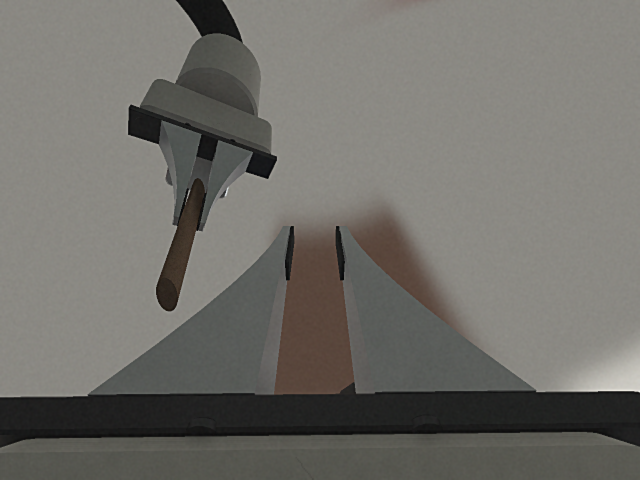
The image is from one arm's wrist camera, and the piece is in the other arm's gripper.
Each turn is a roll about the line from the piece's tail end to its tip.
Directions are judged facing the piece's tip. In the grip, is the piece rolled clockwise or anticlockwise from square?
anticlockwise
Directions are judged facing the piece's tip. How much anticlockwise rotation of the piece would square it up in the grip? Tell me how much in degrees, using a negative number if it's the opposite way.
-14
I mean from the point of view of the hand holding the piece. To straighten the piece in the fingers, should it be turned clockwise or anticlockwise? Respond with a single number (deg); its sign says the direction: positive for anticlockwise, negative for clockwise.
14
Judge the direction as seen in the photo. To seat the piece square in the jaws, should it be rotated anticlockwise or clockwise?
clockwise
